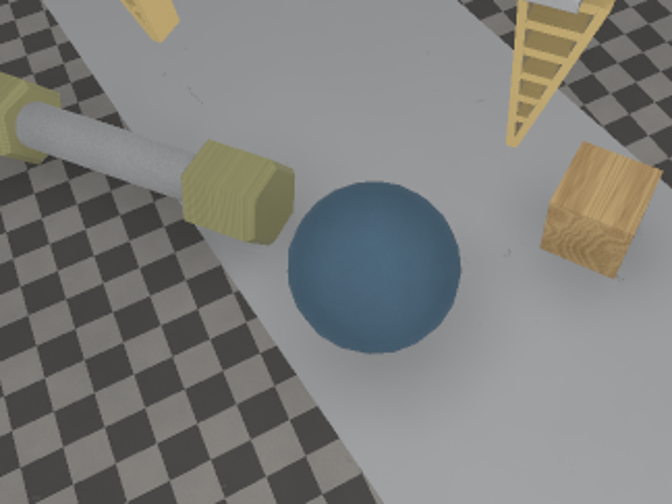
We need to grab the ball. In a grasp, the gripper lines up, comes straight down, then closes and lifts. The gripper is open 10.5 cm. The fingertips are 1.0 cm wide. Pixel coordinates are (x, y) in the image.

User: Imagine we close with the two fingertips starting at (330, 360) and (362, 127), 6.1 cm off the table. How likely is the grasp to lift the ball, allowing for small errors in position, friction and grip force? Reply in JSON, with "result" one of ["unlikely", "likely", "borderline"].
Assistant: {"result": "unlikely"}
